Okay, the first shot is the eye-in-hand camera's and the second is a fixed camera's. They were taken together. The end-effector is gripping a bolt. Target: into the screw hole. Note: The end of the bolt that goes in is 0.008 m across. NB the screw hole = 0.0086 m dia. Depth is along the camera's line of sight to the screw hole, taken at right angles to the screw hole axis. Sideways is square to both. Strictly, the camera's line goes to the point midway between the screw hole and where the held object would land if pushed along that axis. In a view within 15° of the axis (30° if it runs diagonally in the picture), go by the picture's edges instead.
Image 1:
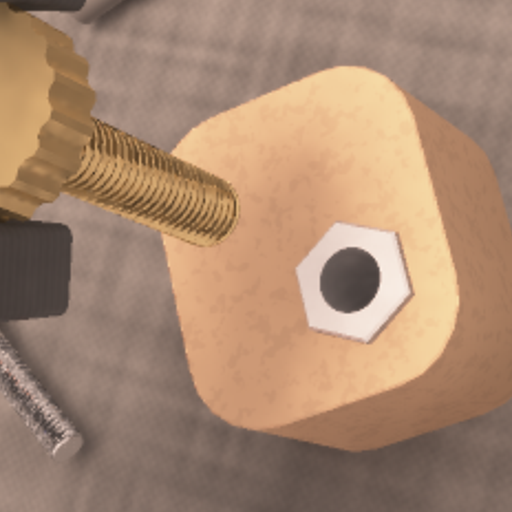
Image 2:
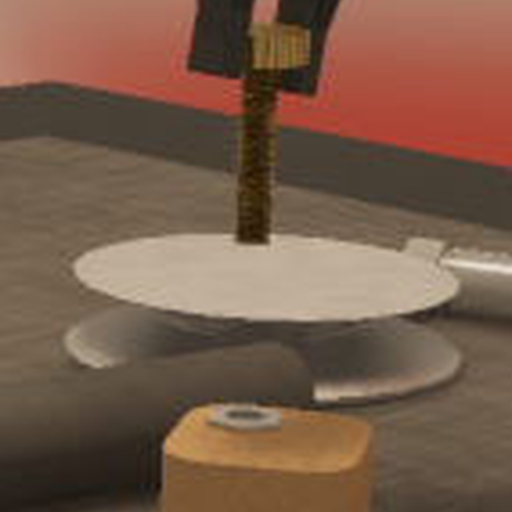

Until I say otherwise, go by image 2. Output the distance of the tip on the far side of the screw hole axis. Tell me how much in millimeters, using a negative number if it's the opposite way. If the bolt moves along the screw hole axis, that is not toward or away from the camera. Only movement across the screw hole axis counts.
-0.6

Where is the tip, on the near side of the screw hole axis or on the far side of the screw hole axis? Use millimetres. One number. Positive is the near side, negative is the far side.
+0.6
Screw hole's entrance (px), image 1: (349, 280)
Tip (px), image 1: (210, 213)
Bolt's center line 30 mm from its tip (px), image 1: (50, 142)
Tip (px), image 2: (251, 241)
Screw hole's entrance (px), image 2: (245, 415)
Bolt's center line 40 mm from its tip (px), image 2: (260, 45)
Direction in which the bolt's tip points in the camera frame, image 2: [-0.04, 0.96, 0.26]
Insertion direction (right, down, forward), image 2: [-0.04, 0.96, 0.26]
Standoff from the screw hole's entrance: 36.5 mm
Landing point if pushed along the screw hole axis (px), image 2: (243, 415)
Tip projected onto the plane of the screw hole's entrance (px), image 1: (350, 275)

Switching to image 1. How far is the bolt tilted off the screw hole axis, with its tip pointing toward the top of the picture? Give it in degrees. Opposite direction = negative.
0
